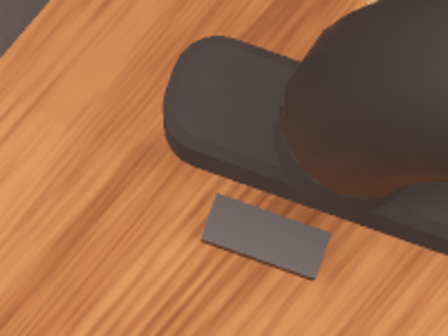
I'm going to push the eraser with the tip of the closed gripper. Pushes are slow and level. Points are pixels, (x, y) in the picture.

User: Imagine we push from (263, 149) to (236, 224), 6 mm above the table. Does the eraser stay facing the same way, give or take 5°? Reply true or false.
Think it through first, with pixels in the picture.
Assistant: In the picture, it goes mostly down.
The center of mass is at (265, 237).
The push's line passes left of the center of mass.
Pushing down, left of the center of mass, turns it counterclockwise.
Answer: false
